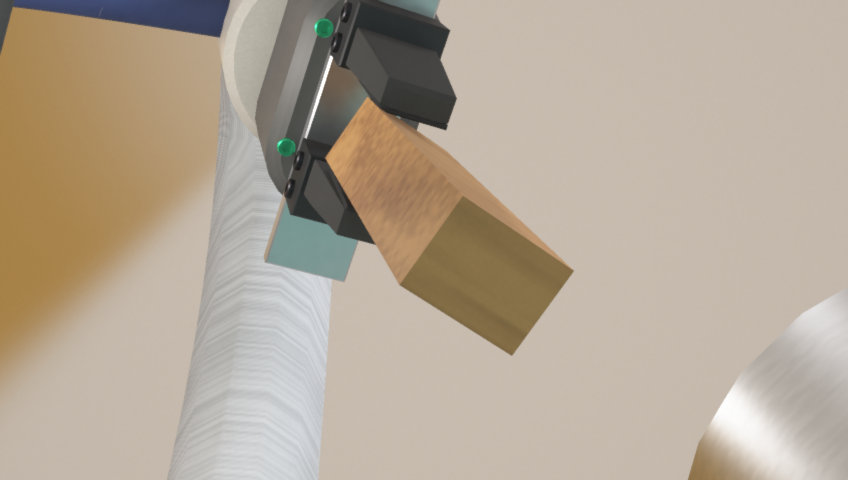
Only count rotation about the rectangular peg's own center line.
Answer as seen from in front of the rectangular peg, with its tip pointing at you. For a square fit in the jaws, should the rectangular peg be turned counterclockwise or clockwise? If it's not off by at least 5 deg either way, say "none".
counterclockwise
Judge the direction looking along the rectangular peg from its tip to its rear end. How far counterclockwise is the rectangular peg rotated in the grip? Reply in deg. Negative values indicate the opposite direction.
-17
